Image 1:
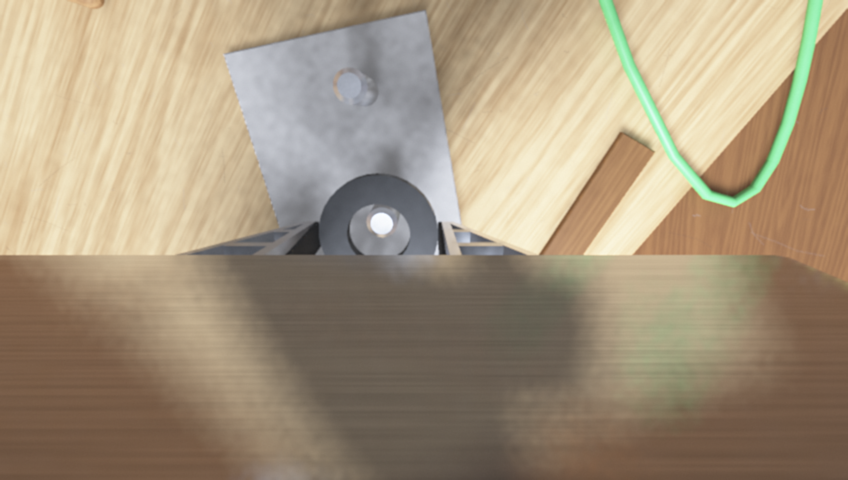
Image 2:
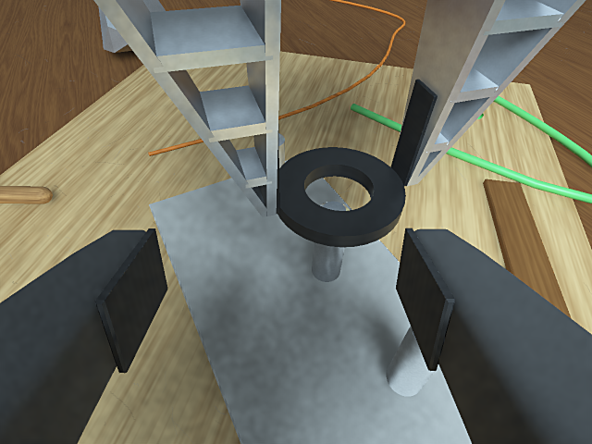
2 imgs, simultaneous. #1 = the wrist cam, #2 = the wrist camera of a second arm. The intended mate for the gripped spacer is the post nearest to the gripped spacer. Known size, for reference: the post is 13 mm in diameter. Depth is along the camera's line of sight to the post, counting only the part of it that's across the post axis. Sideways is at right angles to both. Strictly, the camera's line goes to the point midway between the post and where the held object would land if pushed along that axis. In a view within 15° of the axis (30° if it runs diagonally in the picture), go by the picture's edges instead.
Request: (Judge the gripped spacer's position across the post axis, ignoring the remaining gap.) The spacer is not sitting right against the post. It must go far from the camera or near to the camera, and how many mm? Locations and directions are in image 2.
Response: Far from the camera, by 0.8 mm.

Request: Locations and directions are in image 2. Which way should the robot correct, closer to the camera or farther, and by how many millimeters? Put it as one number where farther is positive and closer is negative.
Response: +0.8 mm

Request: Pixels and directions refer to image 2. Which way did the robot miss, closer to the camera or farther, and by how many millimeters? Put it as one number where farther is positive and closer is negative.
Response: -0.8 mm
